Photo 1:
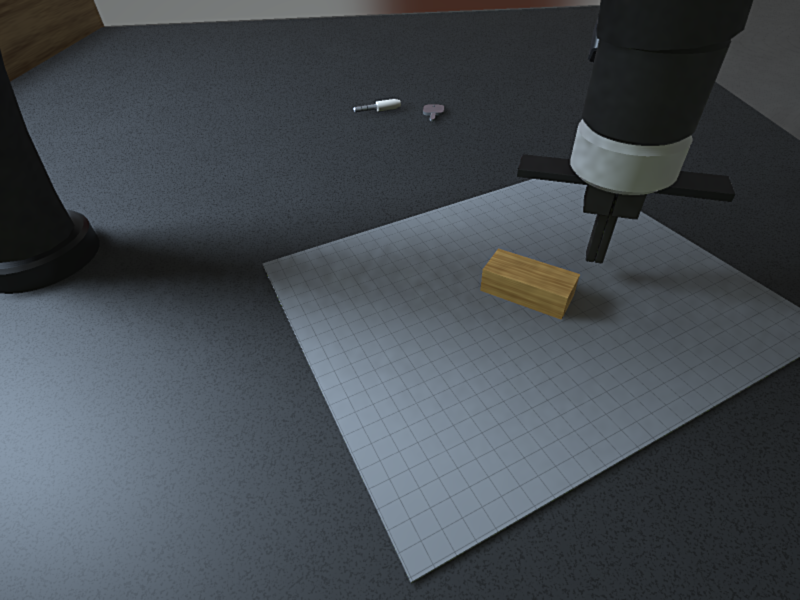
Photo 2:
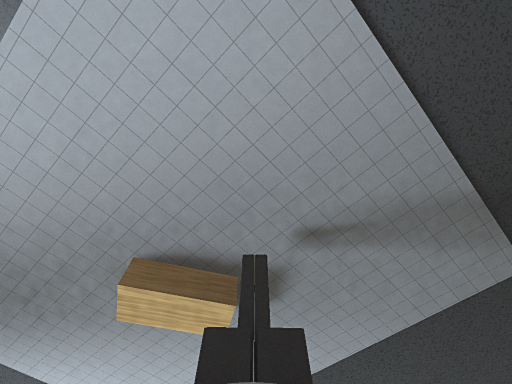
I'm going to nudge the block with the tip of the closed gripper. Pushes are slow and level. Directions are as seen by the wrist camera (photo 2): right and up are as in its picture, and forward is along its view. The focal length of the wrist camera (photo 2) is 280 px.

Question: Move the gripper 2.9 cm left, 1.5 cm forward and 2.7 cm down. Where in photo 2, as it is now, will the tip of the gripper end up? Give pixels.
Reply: (202, 304)

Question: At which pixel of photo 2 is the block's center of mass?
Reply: (179, 298)

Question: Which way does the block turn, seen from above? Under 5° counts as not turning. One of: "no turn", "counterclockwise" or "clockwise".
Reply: clockwise

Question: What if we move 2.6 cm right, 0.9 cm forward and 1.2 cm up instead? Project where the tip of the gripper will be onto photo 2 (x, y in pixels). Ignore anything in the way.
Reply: (305, 235)
